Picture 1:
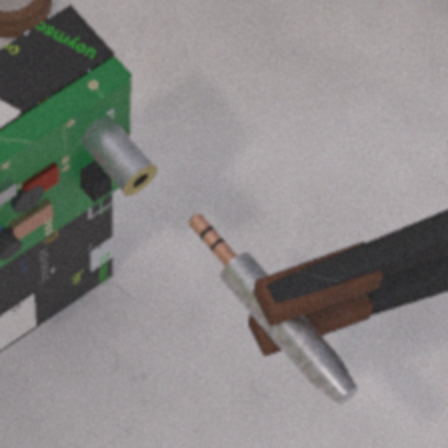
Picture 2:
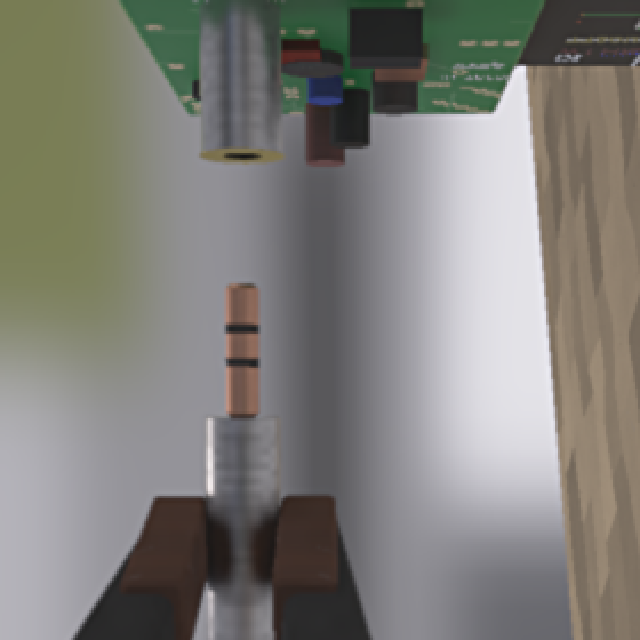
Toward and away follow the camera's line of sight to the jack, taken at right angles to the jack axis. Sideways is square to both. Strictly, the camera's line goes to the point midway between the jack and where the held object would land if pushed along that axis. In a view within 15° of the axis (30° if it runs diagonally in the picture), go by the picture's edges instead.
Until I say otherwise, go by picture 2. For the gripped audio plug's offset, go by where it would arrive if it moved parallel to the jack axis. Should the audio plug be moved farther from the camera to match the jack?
Yes
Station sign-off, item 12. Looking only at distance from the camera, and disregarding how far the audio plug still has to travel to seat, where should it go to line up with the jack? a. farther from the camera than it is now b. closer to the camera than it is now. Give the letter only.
a
